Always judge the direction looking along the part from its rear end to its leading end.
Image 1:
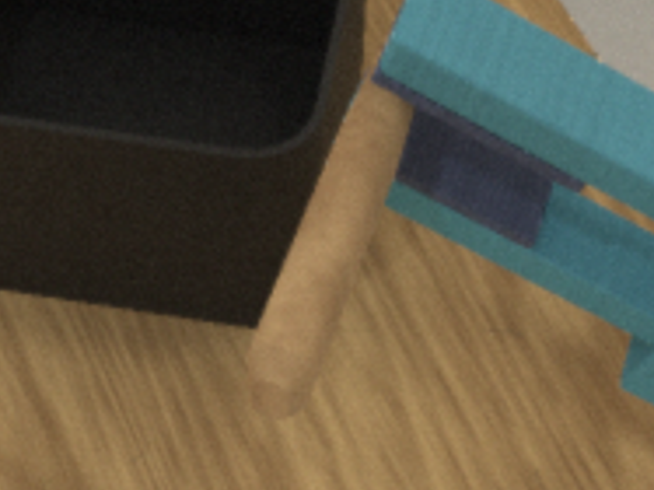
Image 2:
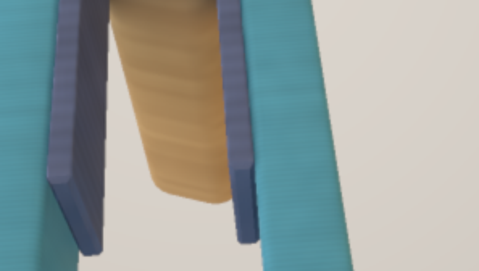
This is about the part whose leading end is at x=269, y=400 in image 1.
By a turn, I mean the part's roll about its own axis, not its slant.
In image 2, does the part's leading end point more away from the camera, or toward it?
Away

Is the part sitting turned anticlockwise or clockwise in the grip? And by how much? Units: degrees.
Clockwise, 18 deg

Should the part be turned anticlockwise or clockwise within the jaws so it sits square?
Anticlockwise
